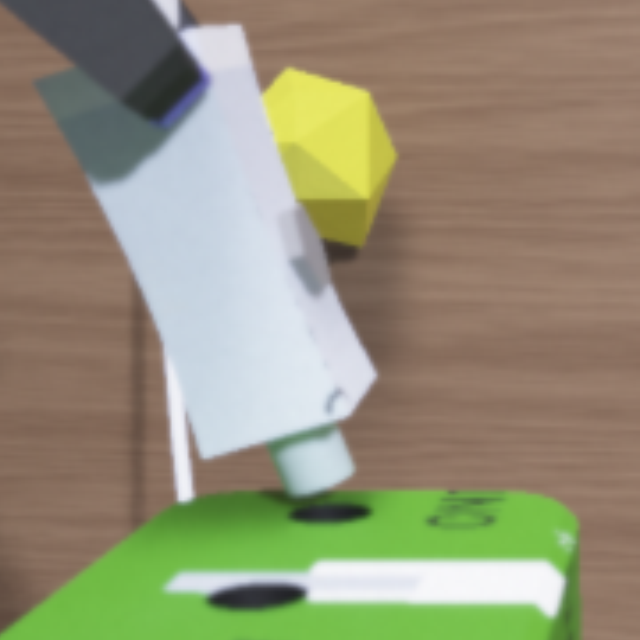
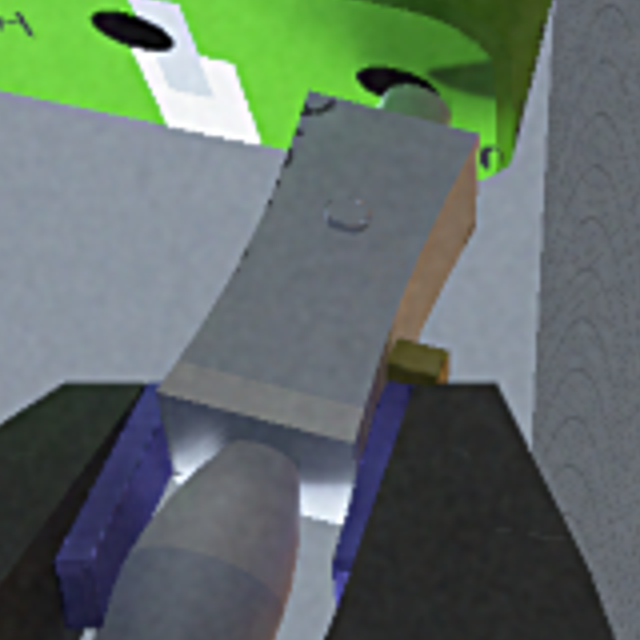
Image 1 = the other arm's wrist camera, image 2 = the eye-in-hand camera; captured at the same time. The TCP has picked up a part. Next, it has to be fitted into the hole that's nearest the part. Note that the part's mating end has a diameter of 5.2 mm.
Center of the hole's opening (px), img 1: [330, 513]
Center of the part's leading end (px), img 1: [321, 481]
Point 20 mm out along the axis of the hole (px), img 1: [302, 218]
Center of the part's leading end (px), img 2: [417, 109]
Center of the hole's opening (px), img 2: [397, 86]
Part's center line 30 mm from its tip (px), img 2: [257, 471]
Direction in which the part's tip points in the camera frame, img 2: [0.22, -0.73, 0.64]
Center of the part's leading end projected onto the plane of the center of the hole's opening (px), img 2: [424, 86]
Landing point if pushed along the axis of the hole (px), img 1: [323, 506]
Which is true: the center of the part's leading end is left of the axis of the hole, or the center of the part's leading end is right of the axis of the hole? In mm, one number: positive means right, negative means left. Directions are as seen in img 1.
0
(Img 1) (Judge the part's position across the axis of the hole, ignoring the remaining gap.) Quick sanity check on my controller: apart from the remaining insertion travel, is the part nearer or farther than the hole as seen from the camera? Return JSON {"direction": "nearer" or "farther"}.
{"direction": "farther"}
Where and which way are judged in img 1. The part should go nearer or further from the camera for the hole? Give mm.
Nearer, 2 mm.
